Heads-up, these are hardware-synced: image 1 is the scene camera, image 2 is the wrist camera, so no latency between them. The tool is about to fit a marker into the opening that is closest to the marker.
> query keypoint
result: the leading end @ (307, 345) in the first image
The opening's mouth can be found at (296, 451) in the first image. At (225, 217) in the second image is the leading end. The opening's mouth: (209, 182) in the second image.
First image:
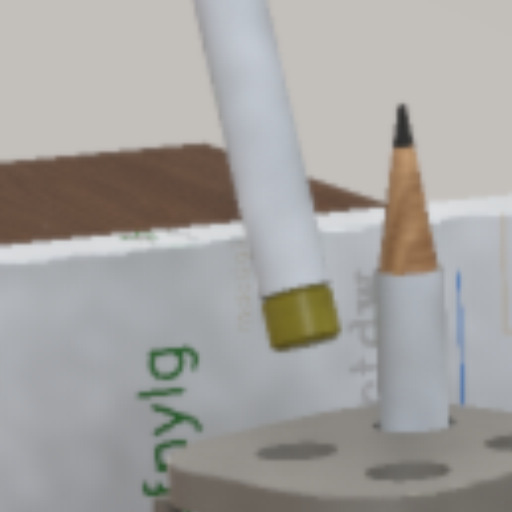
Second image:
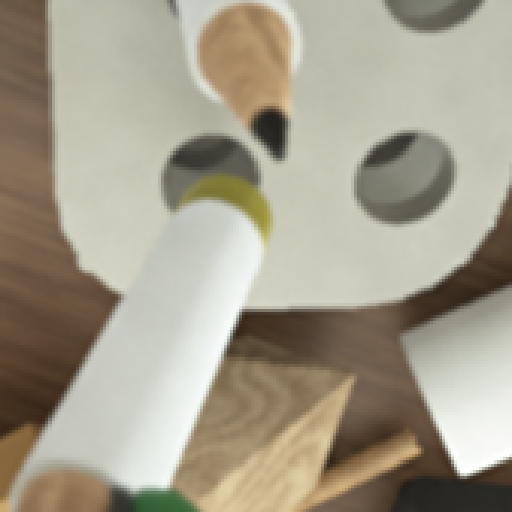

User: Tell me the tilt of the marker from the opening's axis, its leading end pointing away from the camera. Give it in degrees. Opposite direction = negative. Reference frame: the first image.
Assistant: -14
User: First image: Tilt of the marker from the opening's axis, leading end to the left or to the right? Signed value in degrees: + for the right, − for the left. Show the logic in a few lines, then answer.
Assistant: Leading end at (307, 345)
50 mm back along its center line: (242, 54)
If it were straight, that would be at (292, 44)
The difference has a component of 51.4 px to the left
At about 5.95 px/mm, that's 51.4 / 5.95 = 8.6 mm
Its back end leans asin(8.6 / 50) = 10° that way, so its leading end points to the right
So: 10
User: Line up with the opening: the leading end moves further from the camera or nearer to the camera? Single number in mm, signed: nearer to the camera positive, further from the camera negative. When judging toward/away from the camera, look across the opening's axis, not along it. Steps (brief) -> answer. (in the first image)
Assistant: The first image: leading end at (307, 345), opening at (296, 451)
The second image: leading end at (225, 217), opening at (209, 182)
Let g be the gap along the axis, d the offset away from the first image's camera, and s the offset to the right in the first image
s ≈ 2.7 mm
In the first image it looks 17.8 mm out along the axis: 0.98 g + 0.2 d = 17.8
In the second image it looks 4.8 mm out along the axis: 0.43 g - 0.74 d - 0.52 s = 4.8
Solving: g = 17.8 mm, d = 1.9 mm
So: 1.9
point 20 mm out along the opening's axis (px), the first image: (290, 335)
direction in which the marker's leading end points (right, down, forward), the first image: [0.22, 0.97, 0.04]
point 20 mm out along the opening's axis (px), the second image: (223, 247)
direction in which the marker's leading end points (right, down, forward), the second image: [0.30, -0.56, 0.77]
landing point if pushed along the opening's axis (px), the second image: (213, 160)
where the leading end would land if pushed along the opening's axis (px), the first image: (312, 448)
